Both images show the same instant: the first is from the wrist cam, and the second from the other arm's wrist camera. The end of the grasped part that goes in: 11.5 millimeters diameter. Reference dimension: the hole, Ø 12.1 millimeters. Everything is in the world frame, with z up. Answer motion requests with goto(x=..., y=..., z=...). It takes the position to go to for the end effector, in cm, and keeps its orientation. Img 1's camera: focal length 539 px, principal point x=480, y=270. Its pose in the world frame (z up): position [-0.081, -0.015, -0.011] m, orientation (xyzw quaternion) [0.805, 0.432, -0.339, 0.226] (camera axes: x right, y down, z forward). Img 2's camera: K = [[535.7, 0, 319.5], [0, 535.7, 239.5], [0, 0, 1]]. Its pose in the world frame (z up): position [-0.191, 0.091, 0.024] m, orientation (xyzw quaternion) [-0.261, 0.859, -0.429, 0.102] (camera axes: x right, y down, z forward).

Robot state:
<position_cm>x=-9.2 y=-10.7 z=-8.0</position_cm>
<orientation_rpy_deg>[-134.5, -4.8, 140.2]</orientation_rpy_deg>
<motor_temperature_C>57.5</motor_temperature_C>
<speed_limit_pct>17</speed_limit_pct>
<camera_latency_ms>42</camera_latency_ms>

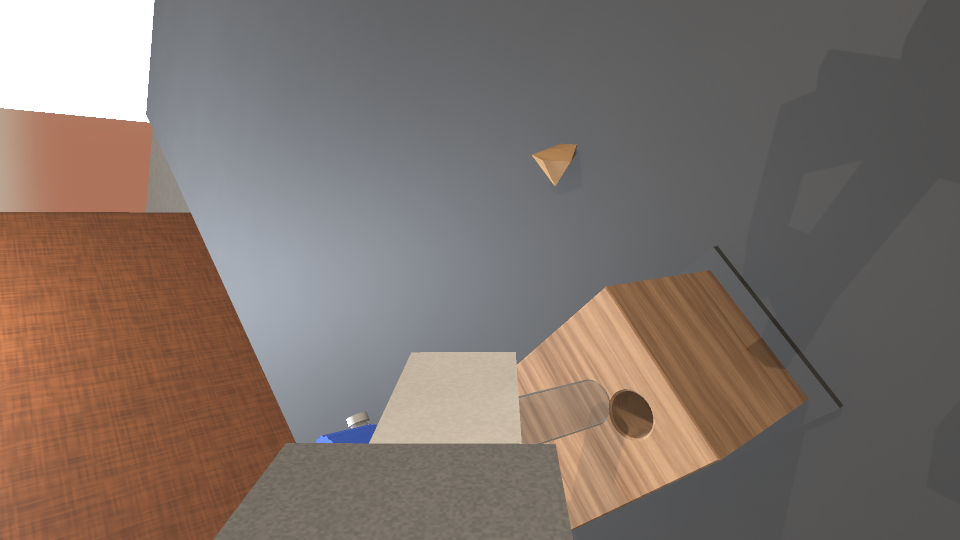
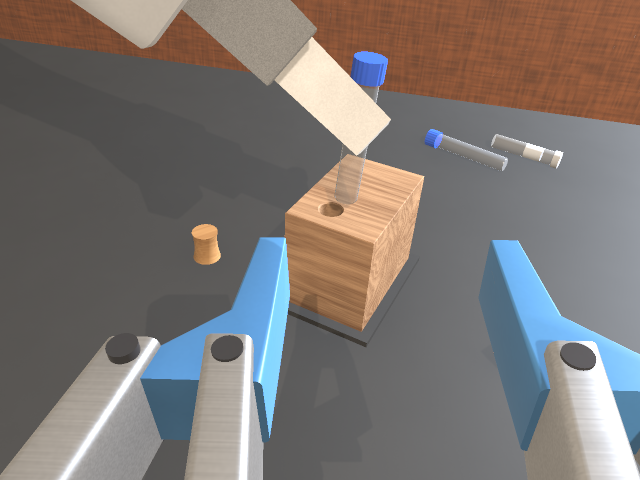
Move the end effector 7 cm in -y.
goto(x=-9.2, y=-17.7, z=-8.0)
